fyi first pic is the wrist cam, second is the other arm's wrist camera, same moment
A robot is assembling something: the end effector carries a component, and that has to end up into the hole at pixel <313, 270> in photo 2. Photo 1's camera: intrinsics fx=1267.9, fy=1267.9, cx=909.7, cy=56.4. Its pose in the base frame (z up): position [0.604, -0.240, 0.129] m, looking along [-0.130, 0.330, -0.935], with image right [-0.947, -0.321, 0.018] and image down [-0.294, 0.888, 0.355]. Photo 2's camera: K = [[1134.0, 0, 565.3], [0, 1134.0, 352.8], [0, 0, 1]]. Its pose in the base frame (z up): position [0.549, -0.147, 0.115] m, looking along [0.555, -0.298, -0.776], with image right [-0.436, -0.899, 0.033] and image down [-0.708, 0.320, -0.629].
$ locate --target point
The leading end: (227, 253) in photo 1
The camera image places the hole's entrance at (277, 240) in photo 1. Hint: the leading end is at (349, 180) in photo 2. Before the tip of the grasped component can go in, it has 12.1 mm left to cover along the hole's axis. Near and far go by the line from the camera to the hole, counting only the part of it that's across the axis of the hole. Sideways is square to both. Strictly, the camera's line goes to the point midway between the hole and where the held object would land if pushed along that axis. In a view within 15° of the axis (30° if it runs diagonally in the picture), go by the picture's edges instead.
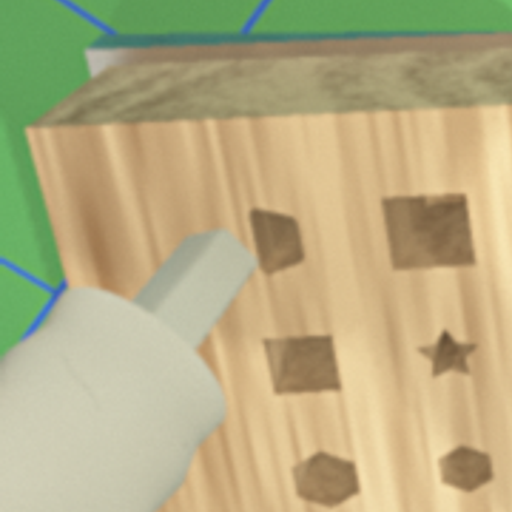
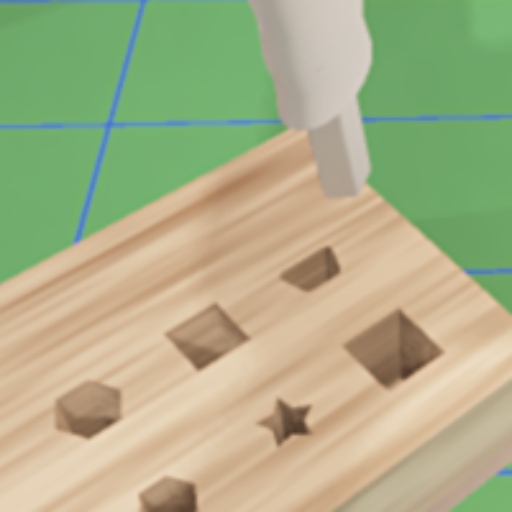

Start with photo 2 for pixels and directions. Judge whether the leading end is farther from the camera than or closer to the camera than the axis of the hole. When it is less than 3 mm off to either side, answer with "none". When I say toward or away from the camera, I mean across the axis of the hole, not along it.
none
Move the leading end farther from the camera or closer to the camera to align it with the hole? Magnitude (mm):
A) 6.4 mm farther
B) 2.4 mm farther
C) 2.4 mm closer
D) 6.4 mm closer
C
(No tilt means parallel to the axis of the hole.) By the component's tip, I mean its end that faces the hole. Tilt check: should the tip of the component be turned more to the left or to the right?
left
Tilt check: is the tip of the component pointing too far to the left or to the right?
right
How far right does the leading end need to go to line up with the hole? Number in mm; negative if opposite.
-4.8
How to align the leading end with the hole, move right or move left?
Left
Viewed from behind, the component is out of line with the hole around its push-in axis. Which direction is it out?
Counterclockwise
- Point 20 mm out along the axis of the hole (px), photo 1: (195, 358)
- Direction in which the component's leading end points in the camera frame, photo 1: [-0.05, -0.42, 0.90]
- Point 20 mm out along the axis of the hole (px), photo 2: (298, 145)
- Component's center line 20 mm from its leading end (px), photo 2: (315, 31)
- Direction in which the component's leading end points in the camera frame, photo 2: [0.00, 0.57, 0.82]
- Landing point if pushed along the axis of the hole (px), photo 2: (354, 251)
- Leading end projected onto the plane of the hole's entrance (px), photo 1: (275, 191)
